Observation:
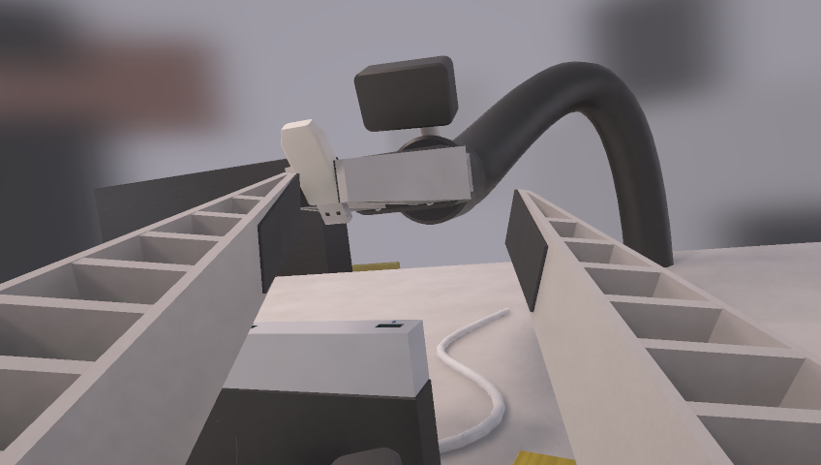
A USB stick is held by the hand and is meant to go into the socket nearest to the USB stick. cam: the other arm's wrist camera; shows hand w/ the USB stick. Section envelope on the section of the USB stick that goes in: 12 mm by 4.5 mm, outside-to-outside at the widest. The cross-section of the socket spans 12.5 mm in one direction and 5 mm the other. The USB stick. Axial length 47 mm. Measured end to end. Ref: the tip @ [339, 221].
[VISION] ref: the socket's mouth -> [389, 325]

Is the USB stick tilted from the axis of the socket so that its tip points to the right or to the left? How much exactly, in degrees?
right, 12.8°

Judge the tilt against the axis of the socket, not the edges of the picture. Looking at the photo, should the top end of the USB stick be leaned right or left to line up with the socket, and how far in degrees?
Right, 12.8°

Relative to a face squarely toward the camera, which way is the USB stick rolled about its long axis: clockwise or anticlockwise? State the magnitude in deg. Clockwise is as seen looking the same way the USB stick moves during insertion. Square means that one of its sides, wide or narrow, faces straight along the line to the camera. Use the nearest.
clockwise, 32.3°

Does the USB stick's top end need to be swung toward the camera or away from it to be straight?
The top end needs to be swung away from the camera.

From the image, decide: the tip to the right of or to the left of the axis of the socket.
left

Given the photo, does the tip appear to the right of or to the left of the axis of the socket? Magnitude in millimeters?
left, 16 mm
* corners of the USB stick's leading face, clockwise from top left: [328, 219], [353, 216], [349, 222], [325, 225]
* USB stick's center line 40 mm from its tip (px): [303, 140]
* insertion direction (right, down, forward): [0.12, 0.99, 0.08]
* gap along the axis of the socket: 50 mm
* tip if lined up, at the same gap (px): [375, 216]
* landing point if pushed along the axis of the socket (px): [353, 331]
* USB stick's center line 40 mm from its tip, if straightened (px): [327, 129]
